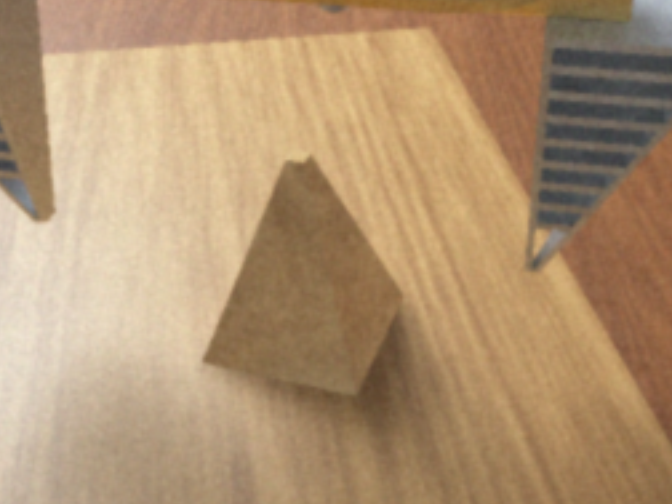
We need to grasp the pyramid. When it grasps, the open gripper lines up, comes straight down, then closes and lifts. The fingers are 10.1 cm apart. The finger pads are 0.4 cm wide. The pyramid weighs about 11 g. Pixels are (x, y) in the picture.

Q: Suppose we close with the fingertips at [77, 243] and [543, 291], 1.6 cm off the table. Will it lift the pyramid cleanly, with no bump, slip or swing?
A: Yes
